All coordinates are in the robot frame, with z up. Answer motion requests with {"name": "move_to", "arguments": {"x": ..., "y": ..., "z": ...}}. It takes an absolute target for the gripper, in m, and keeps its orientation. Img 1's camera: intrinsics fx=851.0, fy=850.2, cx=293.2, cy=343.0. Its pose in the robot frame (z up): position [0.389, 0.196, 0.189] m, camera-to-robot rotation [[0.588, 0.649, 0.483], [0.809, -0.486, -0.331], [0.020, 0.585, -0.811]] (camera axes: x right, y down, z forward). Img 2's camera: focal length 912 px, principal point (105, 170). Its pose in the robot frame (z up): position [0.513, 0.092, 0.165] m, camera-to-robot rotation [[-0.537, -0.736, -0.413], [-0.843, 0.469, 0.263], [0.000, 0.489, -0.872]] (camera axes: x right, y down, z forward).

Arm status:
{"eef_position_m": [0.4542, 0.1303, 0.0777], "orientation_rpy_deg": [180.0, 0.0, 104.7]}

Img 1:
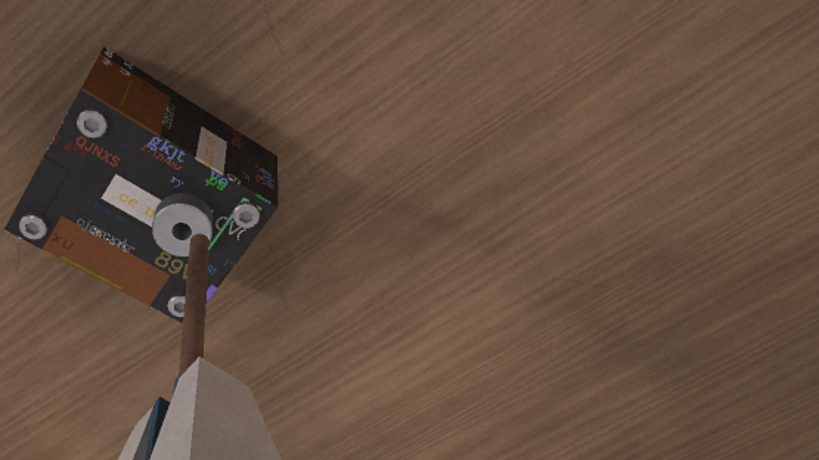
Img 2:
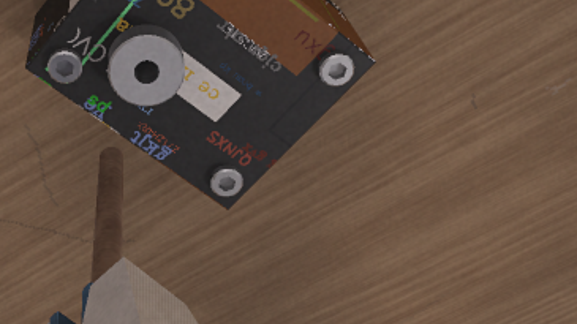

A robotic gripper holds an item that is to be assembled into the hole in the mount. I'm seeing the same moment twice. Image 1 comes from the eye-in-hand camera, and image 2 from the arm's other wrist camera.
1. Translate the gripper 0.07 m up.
{"name": "move_to", "arguments": {"x": 0.4542, "y": 0.1303, "z": 0.1477}}
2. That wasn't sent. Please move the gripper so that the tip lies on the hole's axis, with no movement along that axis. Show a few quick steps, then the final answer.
Now at [0.4542, 0.1303, 0.0777]
Move by [0.0028, -0.0095, 0.0000]
x: 0.4542 + 0.0028 = 0.4570
y: 0.1303 - 0.0095 = 0.1208
z: 0.0777 + 0.0000 = 0.0777
=> {"name": "move_to", "arguments": {"x": 0.4570, "y": 0.1208, "z": 0.0777}}
